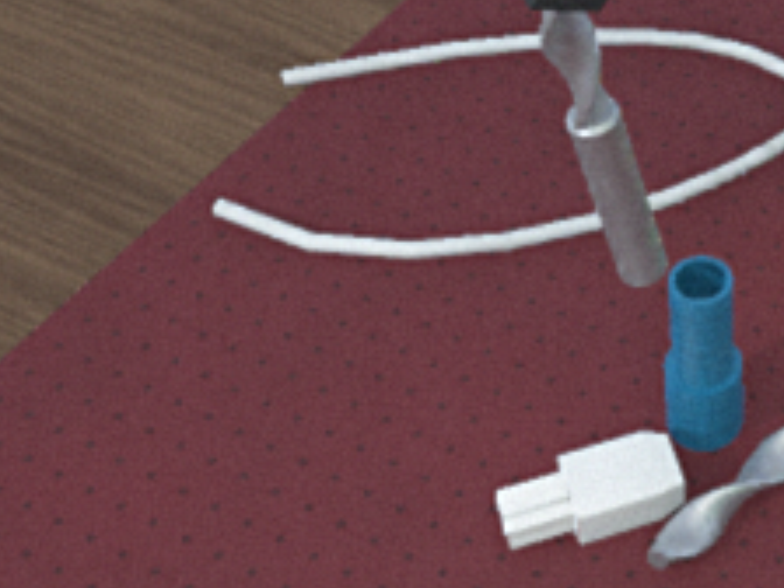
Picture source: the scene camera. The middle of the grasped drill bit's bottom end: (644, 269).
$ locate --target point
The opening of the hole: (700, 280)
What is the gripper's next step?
Swing the grasped drill bit's upper end 9° to the right and 3° away from the viewer, pivoting on its lower end. Shift the grasped drill bit 12 mm to the right and 5 mm away from the viewer. Then guide it straight in.
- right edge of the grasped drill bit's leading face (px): (663, 266)
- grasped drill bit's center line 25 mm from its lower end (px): (620, 198)
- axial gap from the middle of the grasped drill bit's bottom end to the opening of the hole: 10 mm
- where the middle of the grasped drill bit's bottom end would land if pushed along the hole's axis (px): (646, 300)
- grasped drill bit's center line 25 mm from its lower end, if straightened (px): (639, 190)
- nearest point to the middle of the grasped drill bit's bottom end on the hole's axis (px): (699, 249)
